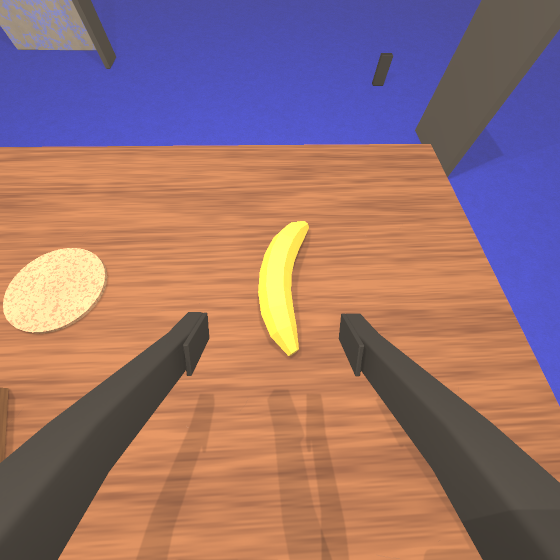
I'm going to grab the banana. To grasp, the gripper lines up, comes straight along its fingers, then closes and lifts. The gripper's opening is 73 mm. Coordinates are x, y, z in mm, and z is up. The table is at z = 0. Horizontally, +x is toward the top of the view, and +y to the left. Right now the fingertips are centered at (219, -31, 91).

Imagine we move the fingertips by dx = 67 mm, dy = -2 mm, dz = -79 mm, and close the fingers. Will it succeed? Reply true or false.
true

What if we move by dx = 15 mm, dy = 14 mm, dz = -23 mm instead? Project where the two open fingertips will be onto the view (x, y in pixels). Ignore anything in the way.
(197, 313) and (307, 314)

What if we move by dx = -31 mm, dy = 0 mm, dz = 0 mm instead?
(200, 385) and (346, 385)
